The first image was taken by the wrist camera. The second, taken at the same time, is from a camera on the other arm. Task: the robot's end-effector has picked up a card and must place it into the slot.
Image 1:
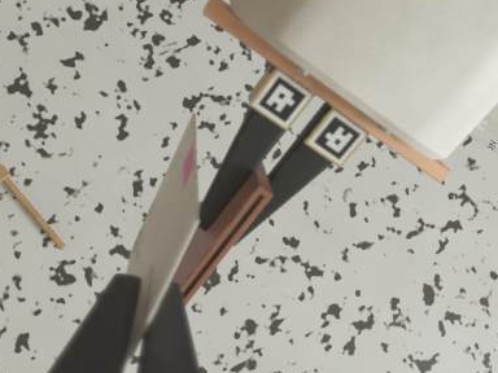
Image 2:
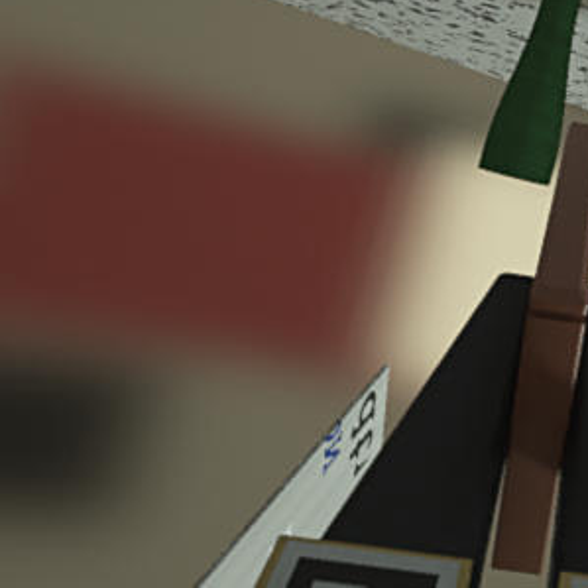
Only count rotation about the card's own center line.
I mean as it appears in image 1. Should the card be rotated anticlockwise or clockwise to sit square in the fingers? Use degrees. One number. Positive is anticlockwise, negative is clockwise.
13.0
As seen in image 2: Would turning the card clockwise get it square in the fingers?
Yes
